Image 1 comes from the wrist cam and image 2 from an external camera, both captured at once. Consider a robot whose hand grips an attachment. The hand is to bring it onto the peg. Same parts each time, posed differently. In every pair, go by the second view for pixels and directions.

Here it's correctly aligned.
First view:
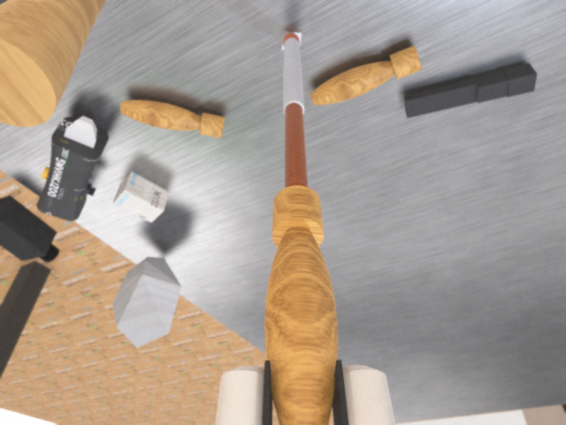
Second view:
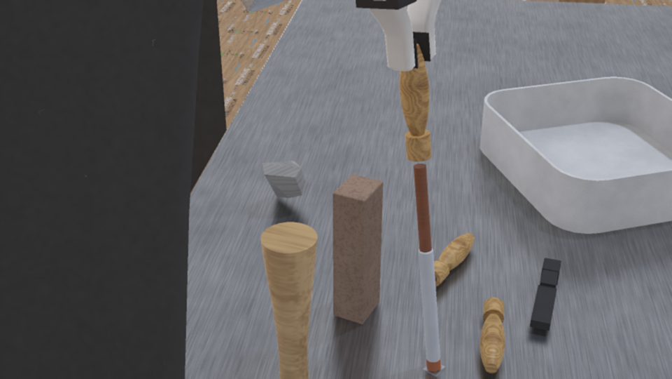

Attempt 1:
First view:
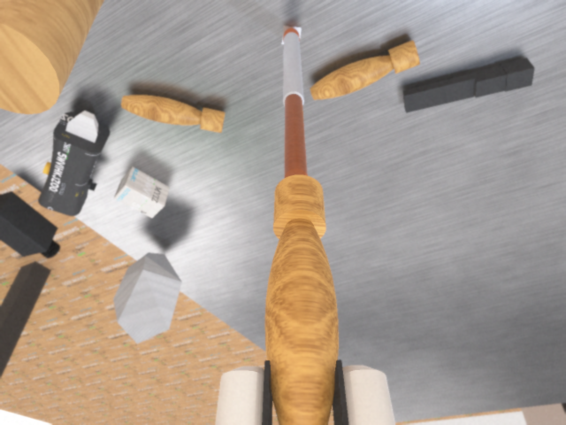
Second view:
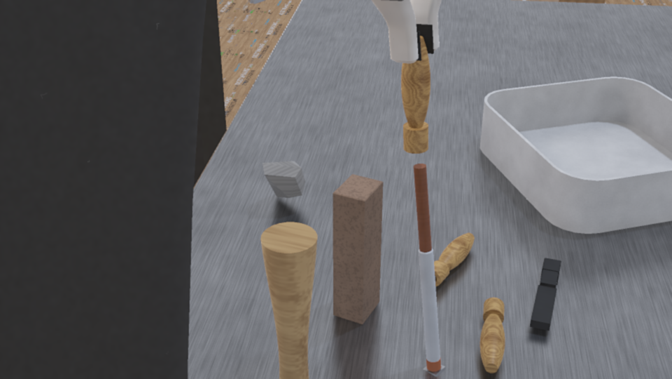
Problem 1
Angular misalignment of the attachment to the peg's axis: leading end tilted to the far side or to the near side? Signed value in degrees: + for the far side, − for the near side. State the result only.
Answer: +3
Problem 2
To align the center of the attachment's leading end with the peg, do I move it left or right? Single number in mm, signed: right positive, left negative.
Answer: +1.5
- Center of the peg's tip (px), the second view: x=419, y=166
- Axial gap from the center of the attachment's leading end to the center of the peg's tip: 9.6 mm

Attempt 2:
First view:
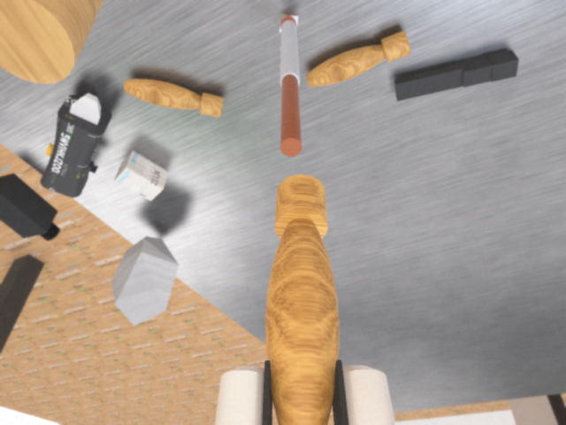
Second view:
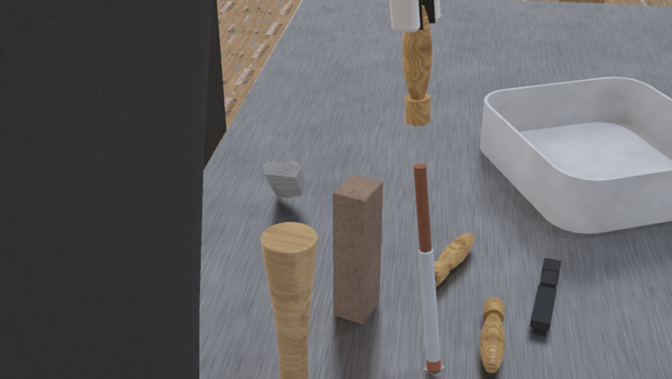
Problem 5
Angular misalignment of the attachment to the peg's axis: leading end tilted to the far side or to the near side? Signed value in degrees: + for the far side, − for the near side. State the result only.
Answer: +3
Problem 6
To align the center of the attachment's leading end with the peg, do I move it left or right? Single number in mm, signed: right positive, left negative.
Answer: -0.6
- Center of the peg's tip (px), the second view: x=419, y=166
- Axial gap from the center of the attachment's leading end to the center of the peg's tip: 25.0 mm

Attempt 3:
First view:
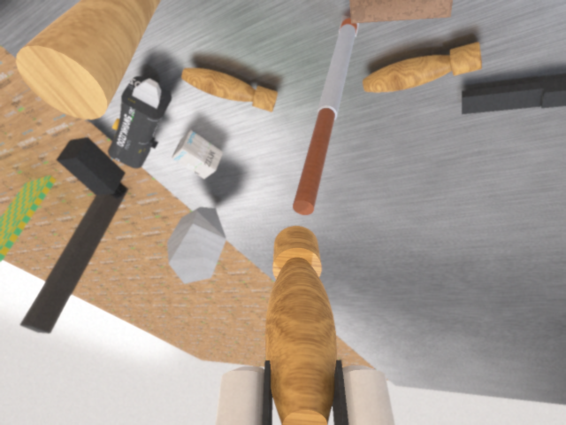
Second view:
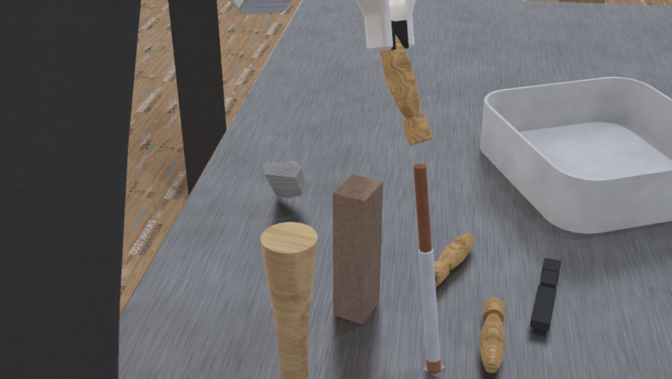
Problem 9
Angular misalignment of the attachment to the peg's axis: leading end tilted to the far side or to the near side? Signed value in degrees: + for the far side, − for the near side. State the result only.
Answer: -24
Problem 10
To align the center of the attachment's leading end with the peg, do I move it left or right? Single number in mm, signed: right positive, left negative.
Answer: -1.6
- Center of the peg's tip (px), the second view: x=419, y=166
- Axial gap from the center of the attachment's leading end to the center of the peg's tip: 14.0 mm

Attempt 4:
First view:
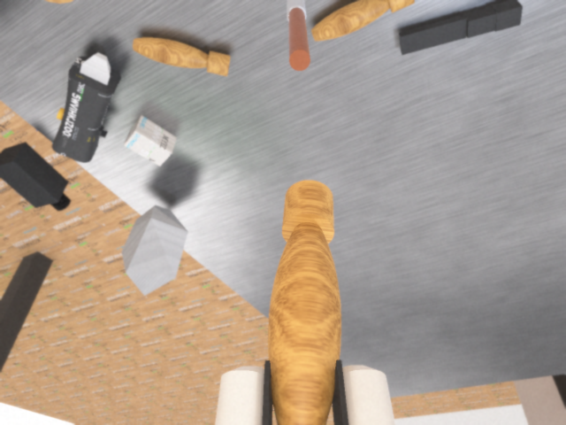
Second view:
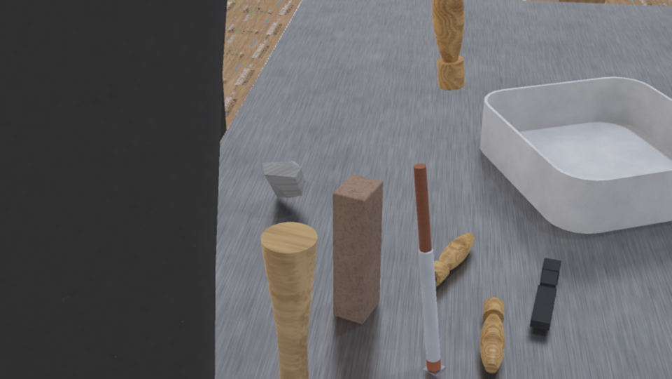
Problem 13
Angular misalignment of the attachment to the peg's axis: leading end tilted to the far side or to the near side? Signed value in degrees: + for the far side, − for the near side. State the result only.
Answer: +4
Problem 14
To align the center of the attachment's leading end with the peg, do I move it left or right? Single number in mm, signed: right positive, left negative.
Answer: -19.1
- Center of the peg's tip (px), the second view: x=419, y=166
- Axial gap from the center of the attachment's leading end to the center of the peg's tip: 47.2 mm

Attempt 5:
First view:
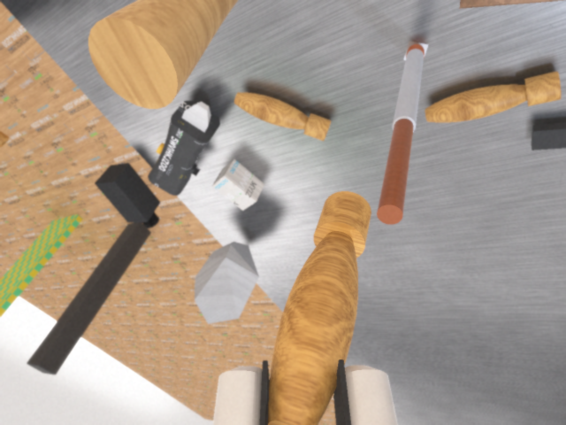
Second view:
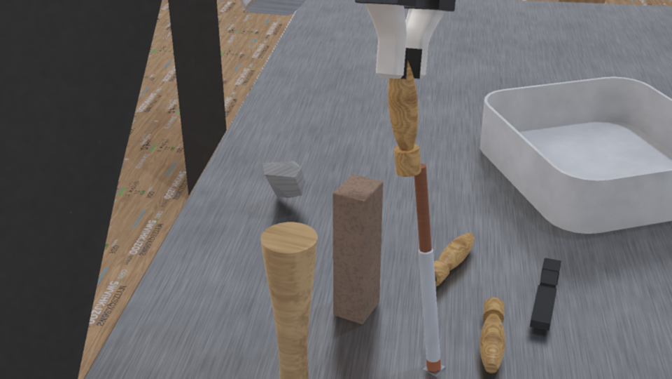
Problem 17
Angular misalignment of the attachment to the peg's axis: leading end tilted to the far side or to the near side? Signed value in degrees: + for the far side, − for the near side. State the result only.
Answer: -1
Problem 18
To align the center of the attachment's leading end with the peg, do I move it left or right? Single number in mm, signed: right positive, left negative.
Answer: +6.3
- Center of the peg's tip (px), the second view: x=419, y=166
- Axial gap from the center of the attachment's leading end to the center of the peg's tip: 1.1 mm
